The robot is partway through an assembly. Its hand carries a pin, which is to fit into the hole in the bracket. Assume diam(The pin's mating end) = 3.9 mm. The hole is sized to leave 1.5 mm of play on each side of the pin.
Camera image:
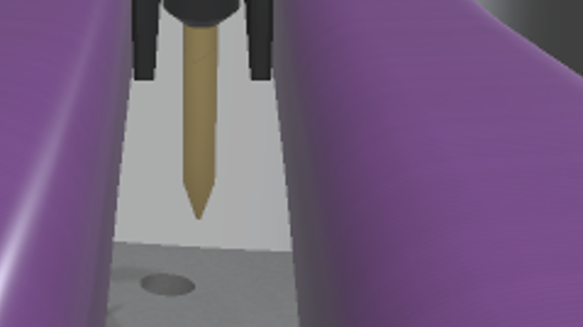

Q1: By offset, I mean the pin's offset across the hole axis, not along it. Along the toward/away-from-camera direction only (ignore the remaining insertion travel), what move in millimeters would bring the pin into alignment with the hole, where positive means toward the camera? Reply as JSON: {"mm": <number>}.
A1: {"mm": 3}
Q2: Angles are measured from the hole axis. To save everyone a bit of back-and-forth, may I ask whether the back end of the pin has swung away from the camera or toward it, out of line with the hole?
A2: Toward
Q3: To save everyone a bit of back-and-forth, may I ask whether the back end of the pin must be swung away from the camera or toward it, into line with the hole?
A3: Away
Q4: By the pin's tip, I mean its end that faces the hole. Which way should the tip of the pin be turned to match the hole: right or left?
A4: Left
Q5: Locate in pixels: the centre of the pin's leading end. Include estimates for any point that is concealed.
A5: (198, 218)
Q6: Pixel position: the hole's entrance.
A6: (167, 284)
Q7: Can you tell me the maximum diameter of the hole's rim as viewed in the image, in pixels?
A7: 55 px
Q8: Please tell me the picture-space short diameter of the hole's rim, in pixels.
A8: 22 px
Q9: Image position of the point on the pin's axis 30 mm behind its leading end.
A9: (201, 9)
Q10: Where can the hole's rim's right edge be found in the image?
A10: (195, 286)
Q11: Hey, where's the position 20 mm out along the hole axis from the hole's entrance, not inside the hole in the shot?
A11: (178, 134)
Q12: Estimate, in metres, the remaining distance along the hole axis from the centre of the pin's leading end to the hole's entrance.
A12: 0.008 m
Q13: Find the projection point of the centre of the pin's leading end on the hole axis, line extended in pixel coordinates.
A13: (172, 223)
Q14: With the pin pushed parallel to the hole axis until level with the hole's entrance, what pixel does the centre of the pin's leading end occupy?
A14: (193, 278)
